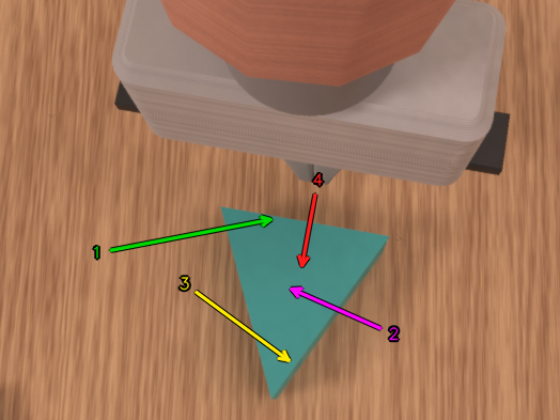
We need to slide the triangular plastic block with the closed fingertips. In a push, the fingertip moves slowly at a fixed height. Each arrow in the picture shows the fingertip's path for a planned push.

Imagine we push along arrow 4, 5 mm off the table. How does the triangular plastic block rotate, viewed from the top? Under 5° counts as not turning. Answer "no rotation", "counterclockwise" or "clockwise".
no rotation
